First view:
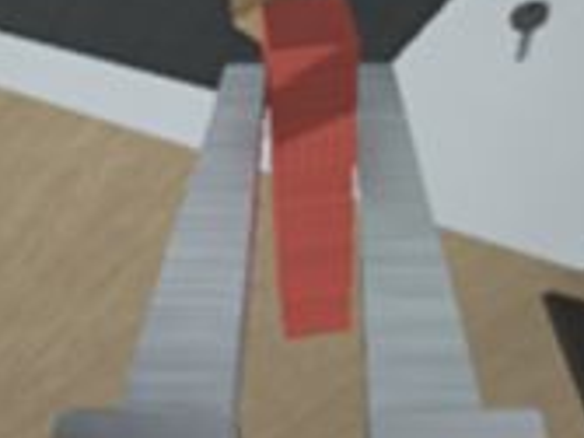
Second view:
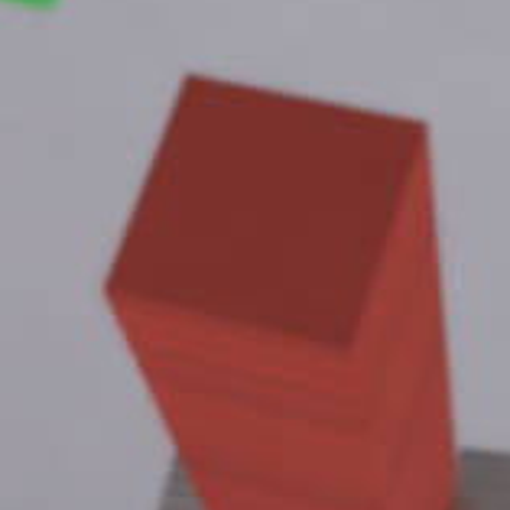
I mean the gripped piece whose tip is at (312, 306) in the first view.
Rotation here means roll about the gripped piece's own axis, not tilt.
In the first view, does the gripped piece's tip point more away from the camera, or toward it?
away
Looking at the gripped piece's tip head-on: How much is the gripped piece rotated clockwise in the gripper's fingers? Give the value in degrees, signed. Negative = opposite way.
9.9
